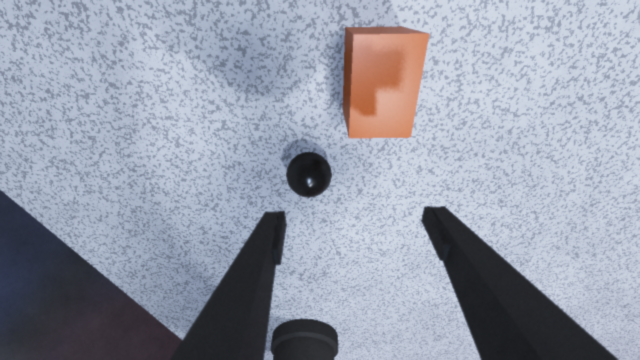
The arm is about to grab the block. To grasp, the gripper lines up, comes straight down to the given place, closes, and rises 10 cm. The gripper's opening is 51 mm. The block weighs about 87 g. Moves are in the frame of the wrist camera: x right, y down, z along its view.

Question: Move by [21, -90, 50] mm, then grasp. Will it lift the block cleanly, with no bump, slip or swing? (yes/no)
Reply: yes

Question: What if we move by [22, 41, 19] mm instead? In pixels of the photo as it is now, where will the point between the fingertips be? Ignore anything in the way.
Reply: [397, 301]

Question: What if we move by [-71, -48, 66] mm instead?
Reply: [226, 124]

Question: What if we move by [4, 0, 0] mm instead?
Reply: [365, 215]
